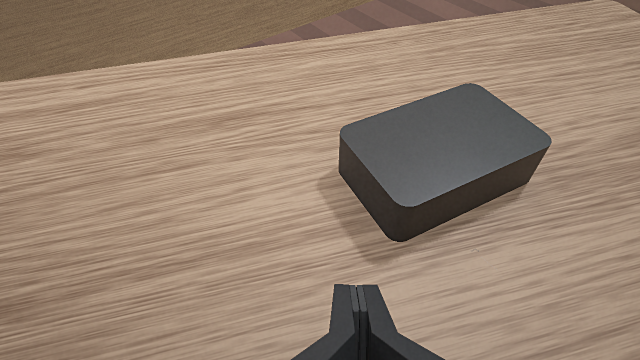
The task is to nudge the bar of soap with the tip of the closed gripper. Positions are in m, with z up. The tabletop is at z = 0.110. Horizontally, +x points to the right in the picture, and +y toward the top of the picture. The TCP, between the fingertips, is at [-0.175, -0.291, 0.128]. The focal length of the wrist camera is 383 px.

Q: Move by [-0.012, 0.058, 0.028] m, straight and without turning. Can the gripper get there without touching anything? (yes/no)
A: yes

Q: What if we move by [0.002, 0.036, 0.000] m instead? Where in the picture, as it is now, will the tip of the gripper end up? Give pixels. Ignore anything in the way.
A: [354, 225]
